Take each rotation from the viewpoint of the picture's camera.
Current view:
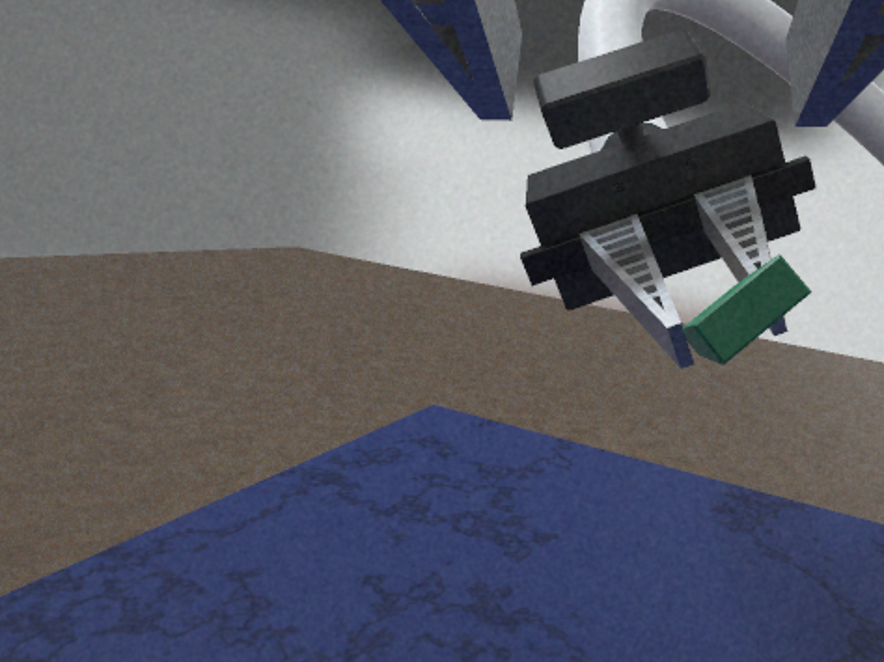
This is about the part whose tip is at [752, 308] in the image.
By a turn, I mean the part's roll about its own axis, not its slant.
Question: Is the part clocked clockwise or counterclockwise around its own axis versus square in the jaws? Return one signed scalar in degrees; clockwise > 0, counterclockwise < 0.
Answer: -19
